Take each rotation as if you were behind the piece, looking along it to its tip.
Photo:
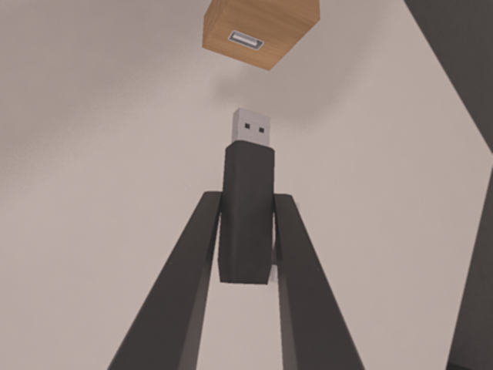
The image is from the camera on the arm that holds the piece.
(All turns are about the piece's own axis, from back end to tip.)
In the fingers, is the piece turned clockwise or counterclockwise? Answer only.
clockwise
